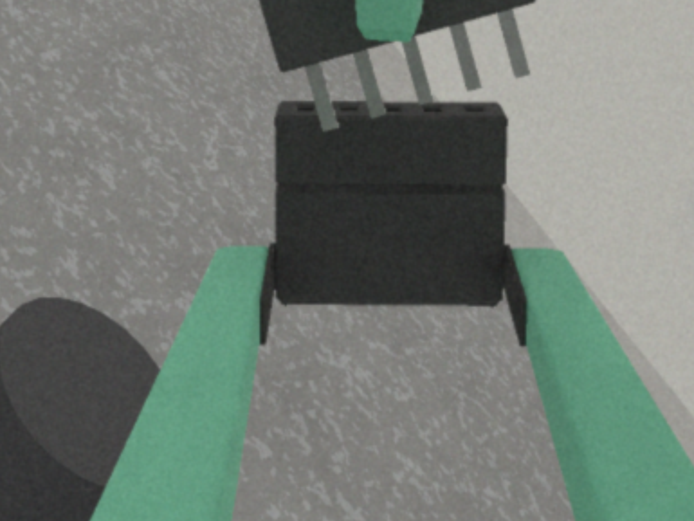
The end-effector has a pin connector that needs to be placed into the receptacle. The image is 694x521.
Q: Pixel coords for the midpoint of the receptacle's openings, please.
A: (390, 108)
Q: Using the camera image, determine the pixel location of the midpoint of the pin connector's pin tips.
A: (426, 101)
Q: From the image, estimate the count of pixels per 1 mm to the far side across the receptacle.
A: 2.2
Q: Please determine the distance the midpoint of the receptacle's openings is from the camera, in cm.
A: 13.1 cm
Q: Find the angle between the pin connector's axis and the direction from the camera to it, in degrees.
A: 78
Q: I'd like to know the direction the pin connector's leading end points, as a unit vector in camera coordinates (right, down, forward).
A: [0.27, 0.96, 0.07]
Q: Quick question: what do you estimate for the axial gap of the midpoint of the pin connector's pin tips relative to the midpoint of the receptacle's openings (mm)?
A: 5.9
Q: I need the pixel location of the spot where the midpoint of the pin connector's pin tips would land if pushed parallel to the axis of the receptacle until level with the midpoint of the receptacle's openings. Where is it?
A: (425, 157)
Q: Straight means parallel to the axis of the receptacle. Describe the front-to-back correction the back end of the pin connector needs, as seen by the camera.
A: Leaning toward the camera
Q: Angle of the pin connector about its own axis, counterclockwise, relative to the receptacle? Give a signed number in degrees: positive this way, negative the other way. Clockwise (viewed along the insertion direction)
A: -1
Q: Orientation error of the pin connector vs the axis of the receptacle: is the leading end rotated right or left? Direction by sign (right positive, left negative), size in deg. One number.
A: 16
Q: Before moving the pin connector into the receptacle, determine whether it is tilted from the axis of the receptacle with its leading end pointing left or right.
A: Right
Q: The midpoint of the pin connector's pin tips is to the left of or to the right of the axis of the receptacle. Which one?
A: Right
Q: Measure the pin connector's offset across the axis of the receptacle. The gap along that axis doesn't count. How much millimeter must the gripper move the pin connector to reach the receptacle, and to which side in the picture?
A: 3.9 mm to the left
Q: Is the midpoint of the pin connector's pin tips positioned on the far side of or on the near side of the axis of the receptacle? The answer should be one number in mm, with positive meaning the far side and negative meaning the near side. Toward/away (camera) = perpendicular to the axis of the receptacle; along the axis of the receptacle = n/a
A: -18.5
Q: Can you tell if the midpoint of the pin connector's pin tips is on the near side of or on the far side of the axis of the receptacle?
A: Near side
